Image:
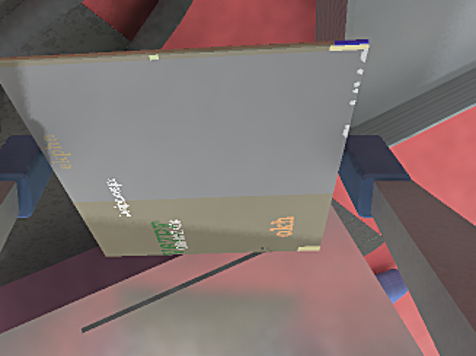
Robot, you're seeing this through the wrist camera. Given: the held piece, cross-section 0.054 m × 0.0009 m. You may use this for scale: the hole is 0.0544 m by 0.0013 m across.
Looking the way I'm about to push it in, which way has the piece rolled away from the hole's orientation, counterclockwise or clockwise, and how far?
Clockwise, 24°.
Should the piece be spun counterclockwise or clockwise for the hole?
Counterclockwise
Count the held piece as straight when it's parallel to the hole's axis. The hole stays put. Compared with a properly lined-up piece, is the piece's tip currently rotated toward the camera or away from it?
The tip is rotated 2° away from the camera.
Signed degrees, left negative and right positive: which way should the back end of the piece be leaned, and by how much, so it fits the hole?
+4°
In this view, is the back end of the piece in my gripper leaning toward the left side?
Yes
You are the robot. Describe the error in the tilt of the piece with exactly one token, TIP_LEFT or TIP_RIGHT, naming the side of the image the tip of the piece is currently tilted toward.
TIP_RIGHT
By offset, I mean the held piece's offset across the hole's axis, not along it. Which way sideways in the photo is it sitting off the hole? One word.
right
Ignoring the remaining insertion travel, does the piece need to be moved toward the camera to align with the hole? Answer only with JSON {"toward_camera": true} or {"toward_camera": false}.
{"toward_camera": true}
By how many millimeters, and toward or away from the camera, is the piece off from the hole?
3.9 mm away from the camera.
